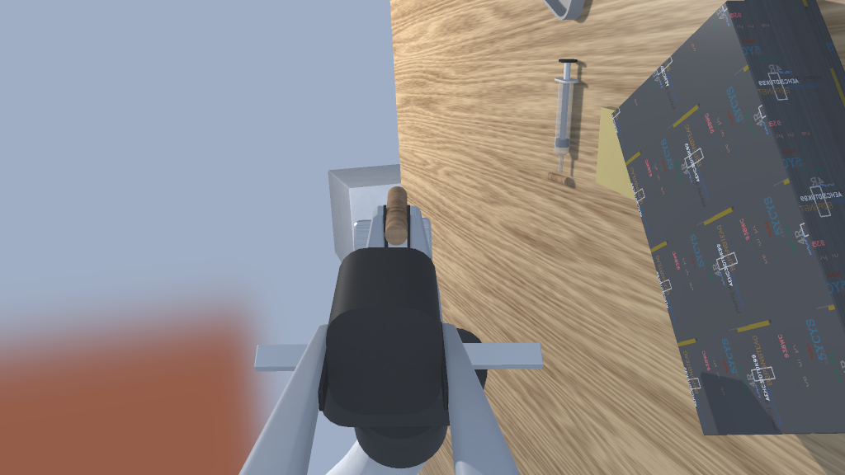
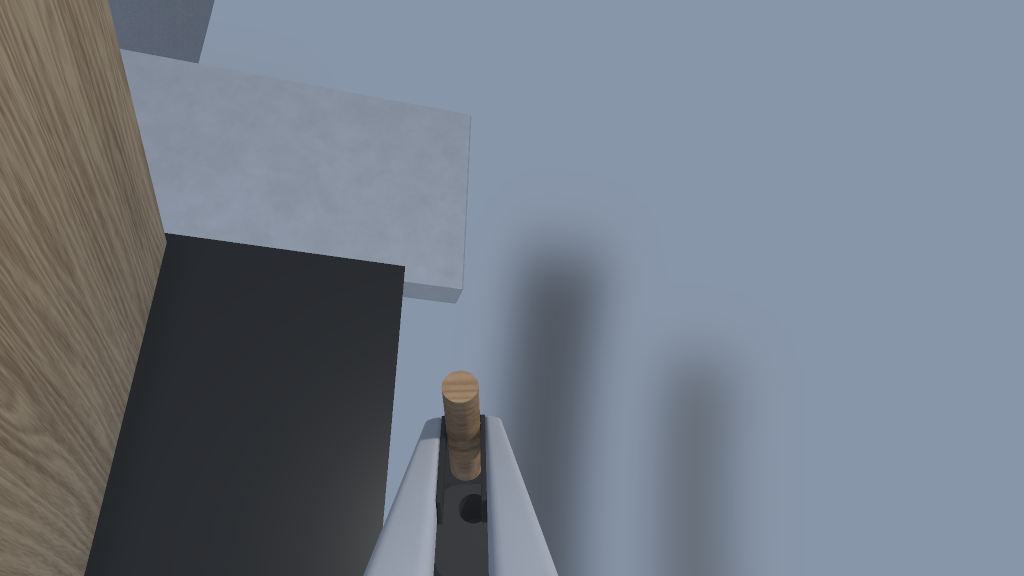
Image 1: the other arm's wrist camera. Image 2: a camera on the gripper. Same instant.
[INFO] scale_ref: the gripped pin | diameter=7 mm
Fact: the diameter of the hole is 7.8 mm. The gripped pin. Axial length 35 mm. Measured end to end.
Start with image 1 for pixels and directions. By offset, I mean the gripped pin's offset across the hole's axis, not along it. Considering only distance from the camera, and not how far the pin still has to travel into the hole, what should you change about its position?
Move it closer to the camera
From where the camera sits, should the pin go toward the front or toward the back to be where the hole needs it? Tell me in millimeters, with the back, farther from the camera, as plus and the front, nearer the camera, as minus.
-2 mm
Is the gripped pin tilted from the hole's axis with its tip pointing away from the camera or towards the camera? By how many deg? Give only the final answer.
0°
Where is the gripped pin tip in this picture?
[396, 235]
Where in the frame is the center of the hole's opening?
[391, 273]
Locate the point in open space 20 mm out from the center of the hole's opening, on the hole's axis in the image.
[392, 241]
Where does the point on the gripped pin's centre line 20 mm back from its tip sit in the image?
[396, 210]
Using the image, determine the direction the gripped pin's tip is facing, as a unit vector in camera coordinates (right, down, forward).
[0.03, 0.42, -0.91]
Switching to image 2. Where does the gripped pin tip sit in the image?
[466, 466]
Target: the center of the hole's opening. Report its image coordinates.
[473, 508]
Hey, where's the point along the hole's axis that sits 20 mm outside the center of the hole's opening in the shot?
[471, 474]
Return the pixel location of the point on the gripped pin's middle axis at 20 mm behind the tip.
[463, 423]
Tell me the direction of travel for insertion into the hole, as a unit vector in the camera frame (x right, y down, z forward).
[-0.01, 0.62, 0.79]
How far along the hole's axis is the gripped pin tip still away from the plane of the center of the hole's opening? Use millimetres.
28 mm
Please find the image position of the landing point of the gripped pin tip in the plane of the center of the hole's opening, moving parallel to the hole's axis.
[470, 514]
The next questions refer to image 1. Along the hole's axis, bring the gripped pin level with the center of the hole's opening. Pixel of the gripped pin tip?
[395, 278]
